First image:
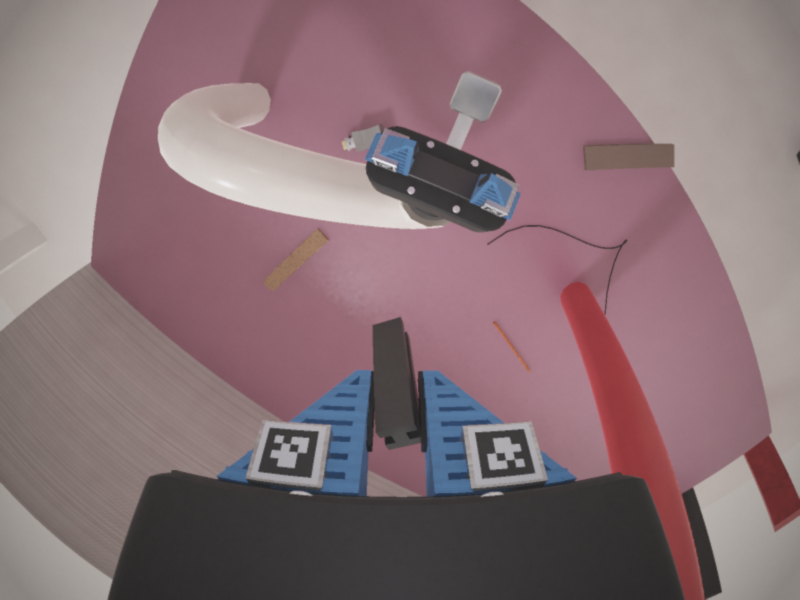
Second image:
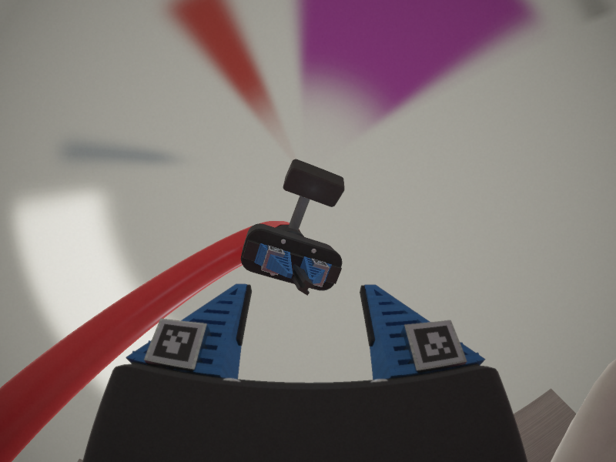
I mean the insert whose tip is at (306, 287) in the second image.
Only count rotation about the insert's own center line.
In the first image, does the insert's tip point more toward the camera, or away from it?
Away

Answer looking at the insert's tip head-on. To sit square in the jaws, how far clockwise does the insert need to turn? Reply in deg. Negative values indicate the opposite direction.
-18

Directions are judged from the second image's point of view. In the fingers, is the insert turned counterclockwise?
No

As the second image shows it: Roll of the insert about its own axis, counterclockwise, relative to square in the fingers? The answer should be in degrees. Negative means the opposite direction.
-18

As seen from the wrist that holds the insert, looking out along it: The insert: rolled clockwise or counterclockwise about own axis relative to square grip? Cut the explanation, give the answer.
Counterclockwise
